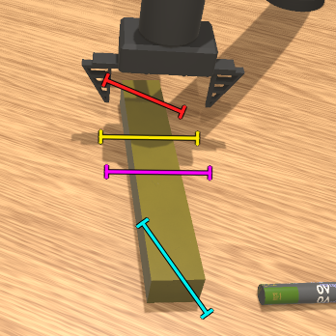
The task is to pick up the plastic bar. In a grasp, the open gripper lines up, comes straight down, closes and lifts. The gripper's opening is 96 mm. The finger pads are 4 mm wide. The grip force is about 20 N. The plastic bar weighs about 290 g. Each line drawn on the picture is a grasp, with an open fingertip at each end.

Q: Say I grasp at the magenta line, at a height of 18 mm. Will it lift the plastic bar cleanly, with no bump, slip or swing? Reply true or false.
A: true
